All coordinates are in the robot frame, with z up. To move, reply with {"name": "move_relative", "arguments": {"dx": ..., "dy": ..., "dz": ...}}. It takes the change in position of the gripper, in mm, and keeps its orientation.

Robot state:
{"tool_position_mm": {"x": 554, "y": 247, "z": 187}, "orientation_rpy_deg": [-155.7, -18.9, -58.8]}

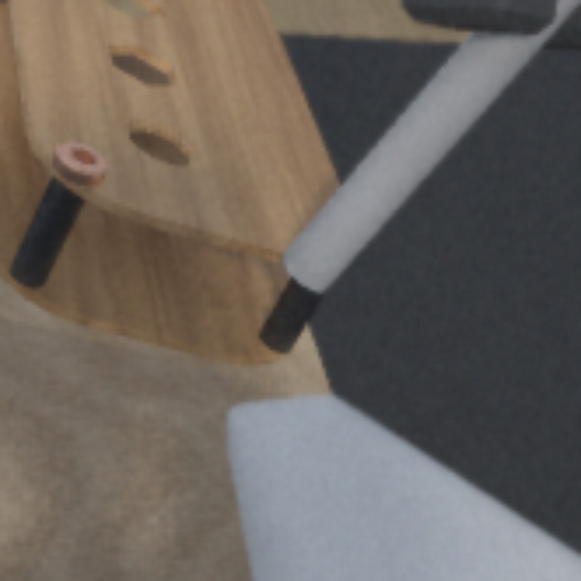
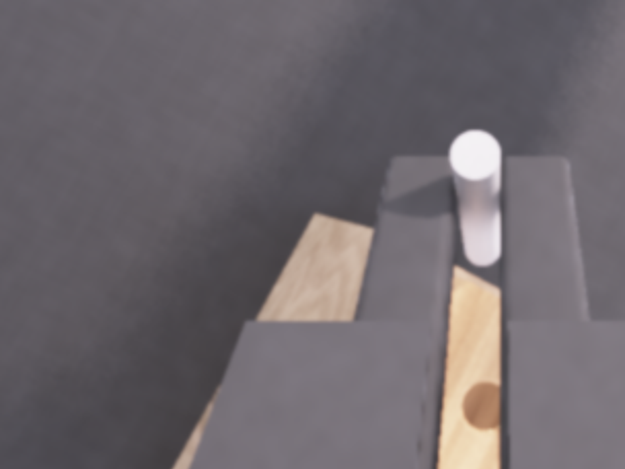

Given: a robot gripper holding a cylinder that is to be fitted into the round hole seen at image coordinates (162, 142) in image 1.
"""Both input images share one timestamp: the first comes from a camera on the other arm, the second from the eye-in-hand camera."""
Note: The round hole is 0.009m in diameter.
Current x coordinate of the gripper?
554 mm
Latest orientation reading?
[-155.7, -18.9, -58.8]
